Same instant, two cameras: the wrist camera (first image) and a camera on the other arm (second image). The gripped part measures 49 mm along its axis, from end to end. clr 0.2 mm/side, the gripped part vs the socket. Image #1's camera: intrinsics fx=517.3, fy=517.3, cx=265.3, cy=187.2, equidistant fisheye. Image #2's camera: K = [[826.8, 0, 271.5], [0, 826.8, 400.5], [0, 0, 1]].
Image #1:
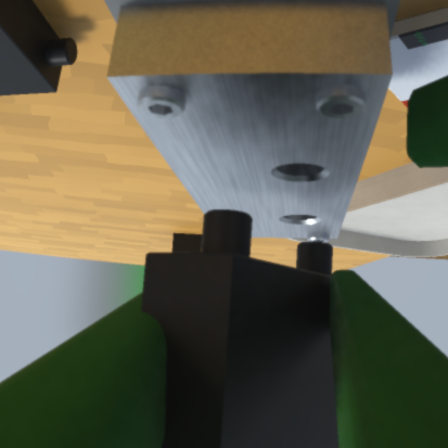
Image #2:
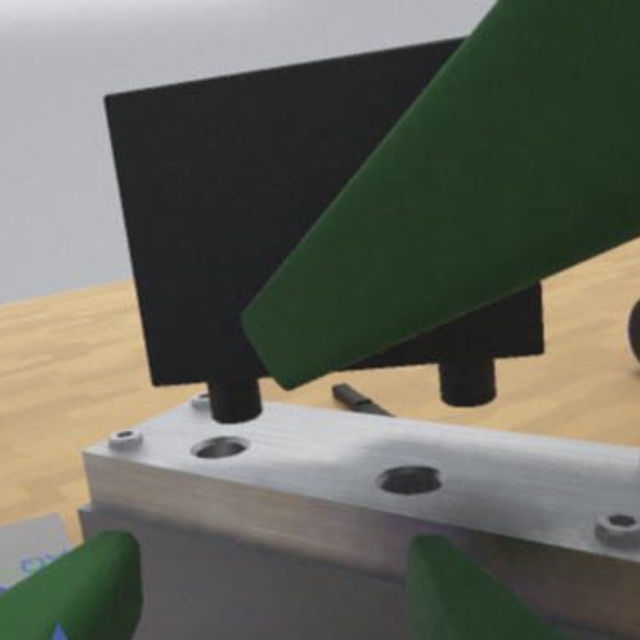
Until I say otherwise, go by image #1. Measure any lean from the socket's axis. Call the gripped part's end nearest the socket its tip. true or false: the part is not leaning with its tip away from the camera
true

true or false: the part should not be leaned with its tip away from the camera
false

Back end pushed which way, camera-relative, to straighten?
Toward the camera.

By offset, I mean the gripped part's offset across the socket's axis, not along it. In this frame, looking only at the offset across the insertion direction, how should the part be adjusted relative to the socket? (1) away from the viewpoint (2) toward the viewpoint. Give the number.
1

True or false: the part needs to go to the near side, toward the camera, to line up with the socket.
False

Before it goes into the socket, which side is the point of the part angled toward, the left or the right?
It's angled toward the right.

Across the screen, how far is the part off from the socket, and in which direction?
4.2 mm to the left

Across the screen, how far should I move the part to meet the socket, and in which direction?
4.2 mm to the right

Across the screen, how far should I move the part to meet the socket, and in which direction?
4.2 mm to the right
